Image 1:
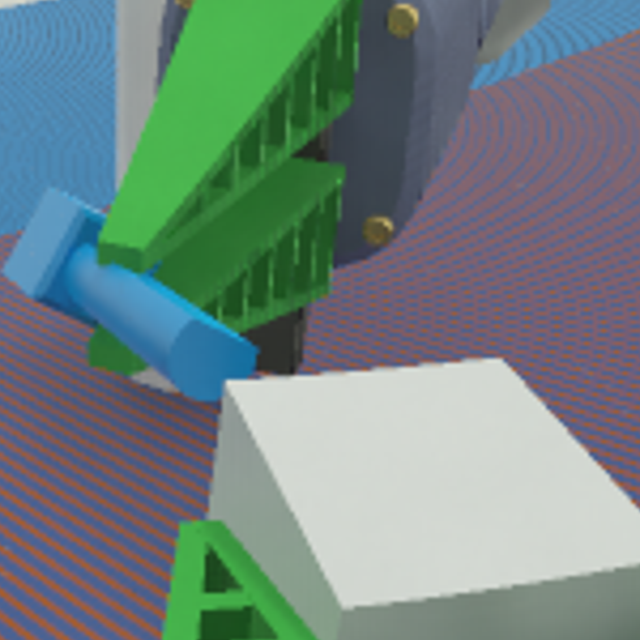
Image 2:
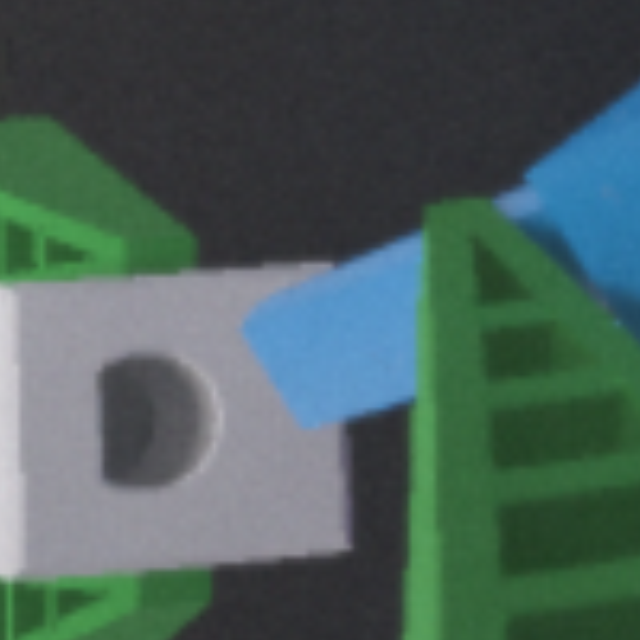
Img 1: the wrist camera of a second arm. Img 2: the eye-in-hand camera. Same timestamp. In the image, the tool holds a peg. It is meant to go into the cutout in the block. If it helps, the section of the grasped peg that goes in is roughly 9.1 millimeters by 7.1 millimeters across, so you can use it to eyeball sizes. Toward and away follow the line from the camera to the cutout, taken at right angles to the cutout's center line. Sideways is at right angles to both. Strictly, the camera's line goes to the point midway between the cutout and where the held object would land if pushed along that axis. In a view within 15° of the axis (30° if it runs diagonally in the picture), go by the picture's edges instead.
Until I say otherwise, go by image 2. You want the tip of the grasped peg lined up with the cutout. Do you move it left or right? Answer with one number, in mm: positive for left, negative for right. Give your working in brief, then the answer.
Tip at (303, 358), cutout at (147, 421)
Gap along the axis ≈ 29.9 mm
Pushed straight in, it lands at (190, 373)
Its miss has a component of 45.3 px right
Scale that way ≈ 13.65 px/mm
Offset = 45.3 / 13.65 = 3.3 mm
=> 3.3
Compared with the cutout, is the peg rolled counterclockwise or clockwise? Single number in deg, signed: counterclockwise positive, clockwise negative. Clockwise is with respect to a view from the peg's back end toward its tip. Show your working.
Across its tip, its midline runs from (265, 298) to (340, 417)
Matched to the cutout, that would run from (296, 288) to (309, 428)
So it's rolled about 28° counterclockwise
=> 28
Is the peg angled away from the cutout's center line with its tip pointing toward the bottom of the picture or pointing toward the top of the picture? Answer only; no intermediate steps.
down
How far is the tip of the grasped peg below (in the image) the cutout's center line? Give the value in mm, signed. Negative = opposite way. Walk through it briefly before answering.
Tip at (303, 358), cutout at (147, 421)
Gap along the axis ≈ 29.9 mm
Pushed straight in, it lands at (190, 373)
Its miss has a component of 44.9 px toward the top of the picture
Scale that way ≈ 13.17 px/mm
Offset = 44.9 / 13.17 = 3.4 mm
=> -3.4
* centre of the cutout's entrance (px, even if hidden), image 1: (344, 478)
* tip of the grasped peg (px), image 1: (213, 356)
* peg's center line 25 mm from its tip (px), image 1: (137, 300)
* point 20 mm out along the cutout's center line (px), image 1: (278, 369)
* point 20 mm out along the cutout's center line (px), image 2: (213, 419)
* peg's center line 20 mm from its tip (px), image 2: (469, 298)
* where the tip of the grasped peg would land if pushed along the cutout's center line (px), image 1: (297, 517)
